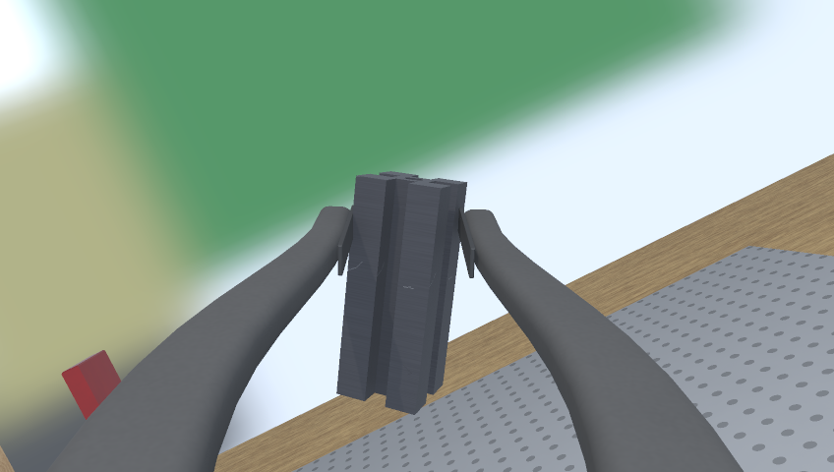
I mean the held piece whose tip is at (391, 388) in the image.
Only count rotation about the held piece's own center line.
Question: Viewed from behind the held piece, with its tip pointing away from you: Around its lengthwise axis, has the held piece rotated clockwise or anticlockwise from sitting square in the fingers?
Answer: Clockwise

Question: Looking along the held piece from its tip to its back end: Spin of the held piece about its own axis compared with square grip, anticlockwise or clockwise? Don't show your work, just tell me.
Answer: Anticlockwise

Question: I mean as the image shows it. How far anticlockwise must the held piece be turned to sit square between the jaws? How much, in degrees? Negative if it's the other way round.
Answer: +22

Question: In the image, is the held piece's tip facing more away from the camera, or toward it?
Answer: Away
